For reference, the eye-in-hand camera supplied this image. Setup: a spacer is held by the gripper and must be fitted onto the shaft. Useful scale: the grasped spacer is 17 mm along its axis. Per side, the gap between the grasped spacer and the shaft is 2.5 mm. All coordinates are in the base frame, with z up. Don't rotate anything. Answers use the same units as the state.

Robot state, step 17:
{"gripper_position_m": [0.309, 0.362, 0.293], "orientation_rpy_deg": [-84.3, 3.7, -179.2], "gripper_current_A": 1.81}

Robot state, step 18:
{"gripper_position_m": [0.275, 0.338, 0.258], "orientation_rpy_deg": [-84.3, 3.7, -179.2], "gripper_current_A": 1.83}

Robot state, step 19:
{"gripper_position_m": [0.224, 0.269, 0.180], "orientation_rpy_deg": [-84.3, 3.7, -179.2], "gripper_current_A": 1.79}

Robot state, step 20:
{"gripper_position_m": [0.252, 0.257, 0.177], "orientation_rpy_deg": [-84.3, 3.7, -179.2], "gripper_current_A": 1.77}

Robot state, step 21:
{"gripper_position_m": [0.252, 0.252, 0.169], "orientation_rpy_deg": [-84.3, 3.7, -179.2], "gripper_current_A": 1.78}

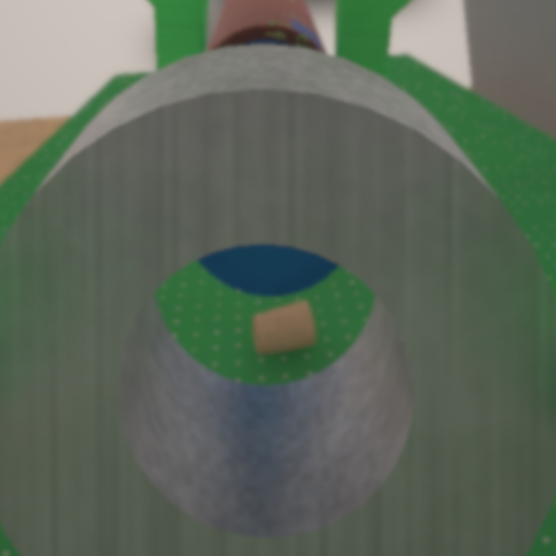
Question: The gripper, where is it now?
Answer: [0.252, 0.252, 0.169]

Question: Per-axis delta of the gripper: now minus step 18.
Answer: [-0.023, -0.086, -0.089]
